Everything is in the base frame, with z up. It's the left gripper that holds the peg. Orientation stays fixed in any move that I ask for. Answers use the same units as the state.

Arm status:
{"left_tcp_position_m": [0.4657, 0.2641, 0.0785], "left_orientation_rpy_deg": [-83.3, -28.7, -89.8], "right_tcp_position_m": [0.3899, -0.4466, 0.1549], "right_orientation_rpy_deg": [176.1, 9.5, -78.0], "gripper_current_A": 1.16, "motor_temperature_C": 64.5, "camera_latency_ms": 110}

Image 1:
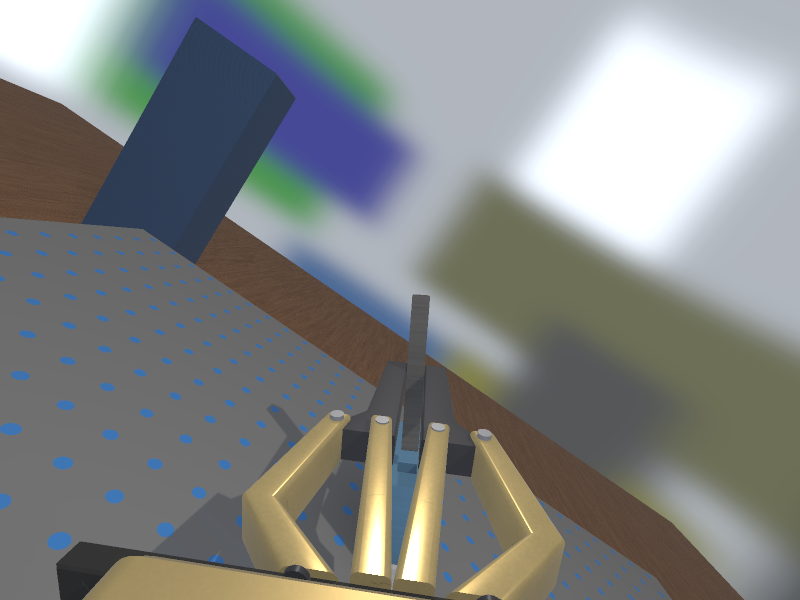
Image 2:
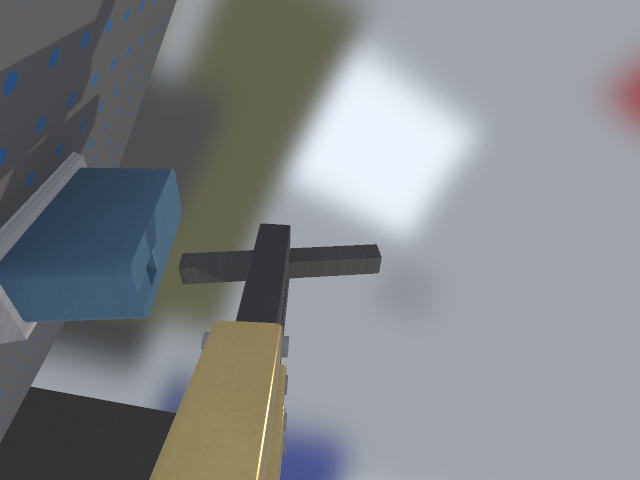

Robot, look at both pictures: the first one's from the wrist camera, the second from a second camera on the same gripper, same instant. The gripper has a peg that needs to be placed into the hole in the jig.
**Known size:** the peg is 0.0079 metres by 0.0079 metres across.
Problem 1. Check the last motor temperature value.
64.5 C
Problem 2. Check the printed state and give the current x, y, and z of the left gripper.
[0.4657, 0.2641, 0.0785]
